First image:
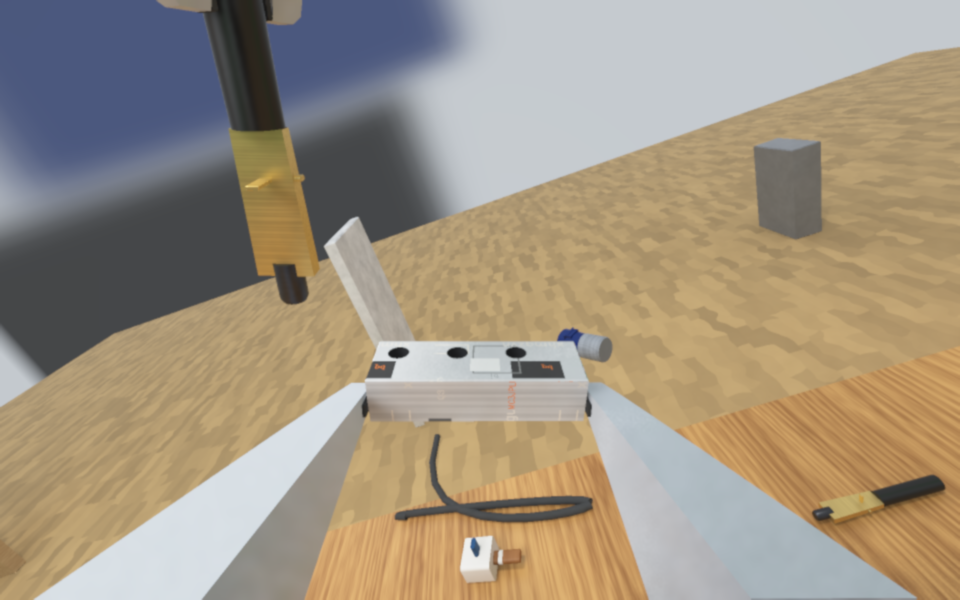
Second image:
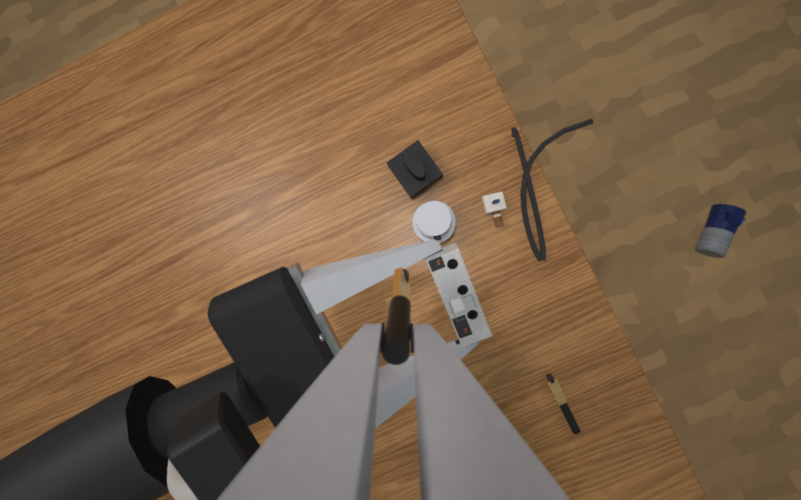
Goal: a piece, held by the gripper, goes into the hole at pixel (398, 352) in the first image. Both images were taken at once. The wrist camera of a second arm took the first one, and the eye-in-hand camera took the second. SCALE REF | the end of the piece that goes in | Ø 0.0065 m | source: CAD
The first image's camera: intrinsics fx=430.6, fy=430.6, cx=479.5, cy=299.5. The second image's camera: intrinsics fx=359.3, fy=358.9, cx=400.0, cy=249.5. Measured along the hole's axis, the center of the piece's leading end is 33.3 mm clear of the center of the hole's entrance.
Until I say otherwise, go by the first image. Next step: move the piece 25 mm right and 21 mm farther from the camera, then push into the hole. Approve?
No. Swing the piece's tail end 3.4 deg farther from the camera, pivoting on its leading end. Then make that move, and guide it straight in.
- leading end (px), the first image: (295, 299)
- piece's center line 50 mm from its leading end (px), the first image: (244, 59)
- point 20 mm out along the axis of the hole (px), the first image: (393, 298)
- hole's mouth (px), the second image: (452, 264)
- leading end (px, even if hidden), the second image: (403, 273)
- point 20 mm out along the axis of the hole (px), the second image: (457, 274)
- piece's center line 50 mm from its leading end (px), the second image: (398, 317)
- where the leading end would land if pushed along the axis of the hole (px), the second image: (402, 256)
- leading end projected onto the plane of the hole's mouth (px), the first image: (318, 408)
